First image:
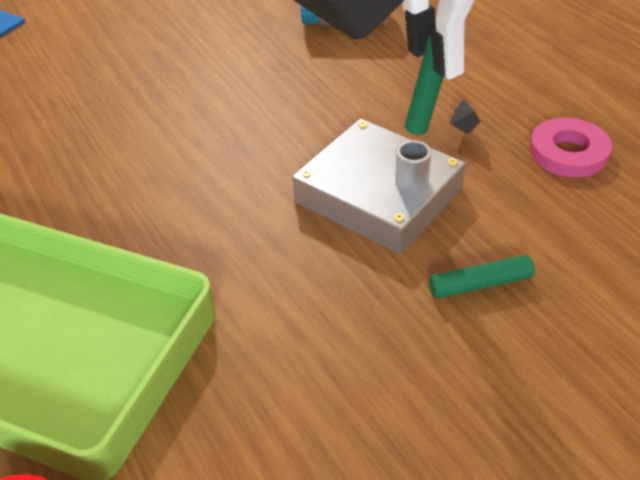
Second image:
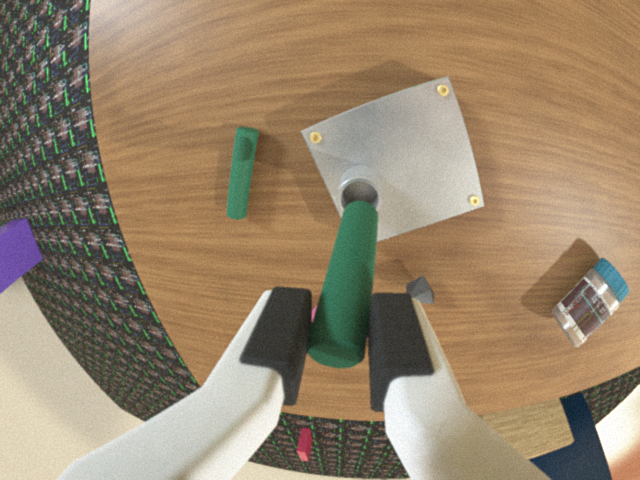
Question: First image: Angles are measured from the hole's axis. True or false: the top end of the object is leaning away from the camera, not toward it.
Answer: True
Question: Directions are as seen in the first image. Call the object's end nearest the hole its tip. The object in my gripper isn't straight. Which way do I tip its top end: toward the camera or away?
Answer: Toward the camera.
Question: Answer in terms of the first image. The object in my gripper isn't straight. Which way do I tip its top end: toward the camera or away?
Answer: Toward the camera.
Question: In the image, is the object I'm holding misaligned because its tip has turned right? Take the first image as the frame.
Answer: No
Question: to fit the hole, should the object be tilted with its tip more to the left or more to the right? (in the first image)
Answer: right
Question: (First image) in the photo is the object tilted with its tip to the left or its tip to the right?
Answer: left
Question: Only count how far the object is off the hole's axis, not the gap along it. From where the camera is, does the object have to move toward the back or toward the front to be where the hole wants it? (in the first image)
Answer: front
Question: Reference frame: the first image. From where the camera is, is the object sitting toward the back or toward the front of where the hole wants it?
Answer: back
